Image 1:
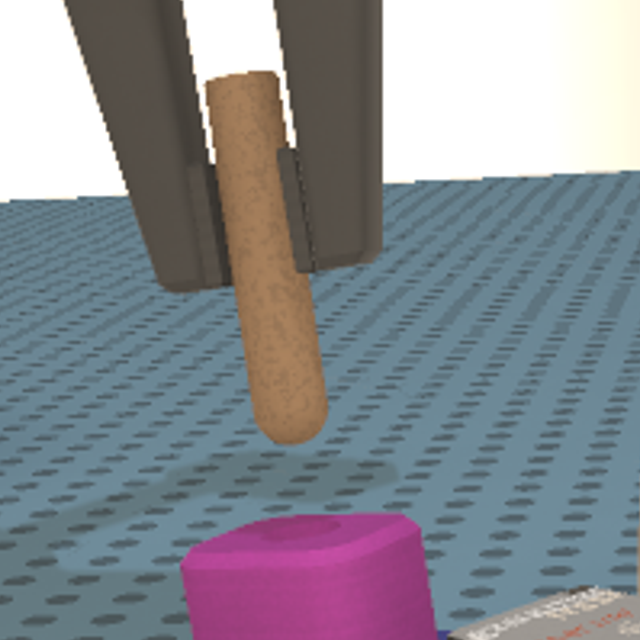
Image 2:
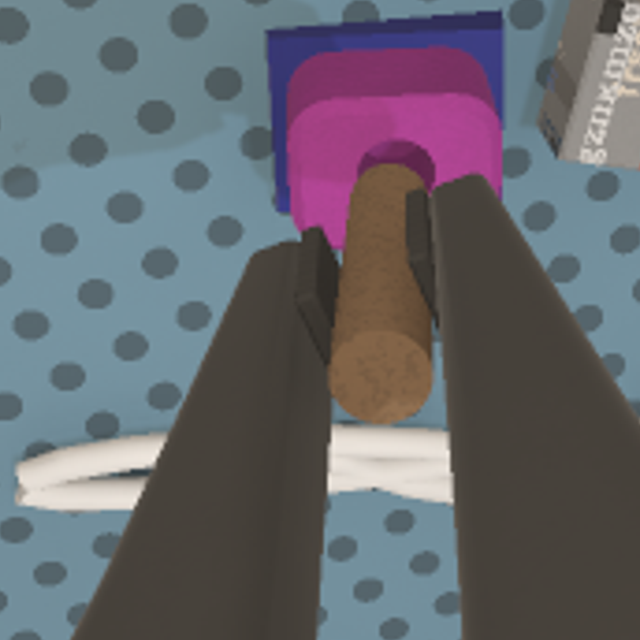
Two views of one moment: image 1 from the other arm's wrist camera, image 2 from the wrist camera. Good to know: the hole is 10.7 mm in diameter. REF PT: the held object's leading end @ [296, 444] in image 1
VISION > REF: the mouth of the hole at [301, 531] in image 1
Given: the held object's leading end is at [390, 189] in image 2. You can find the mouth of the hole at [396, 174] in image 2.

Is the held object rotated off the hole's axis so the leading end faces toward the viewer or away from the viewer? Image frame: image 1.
Toward
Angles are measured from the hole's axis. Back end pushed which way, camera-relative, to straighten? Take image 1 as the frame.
Toward the camera.
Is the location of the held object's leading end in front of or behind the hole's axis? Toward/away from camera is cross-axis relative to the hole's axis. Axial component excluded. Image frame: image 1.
Behind
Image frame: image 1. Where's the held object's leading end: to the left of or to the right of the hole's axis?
Right
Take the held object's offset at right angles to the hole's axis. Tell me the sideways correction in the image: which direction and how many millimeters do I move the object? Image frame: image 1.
Left, 1 mm
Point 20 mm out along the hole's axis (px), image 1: [275, 380]
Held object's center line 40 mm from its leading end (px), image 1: [250, 141]
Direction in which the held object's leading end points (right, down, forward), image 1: [0.15, 0.99, 0.04]
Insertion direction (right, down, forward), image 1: [0.15, 0.97, 0.19]
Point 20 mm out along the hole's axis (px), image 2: [407, 252]
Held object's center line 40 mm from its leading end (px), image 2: [382, 337]
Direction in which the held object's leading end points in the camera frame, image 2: [0.02, -0.31, 0.95]
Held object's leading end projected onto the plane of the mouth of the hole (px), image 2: [385, 149]
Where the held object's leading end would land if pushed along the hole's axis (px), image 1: [309, 524]
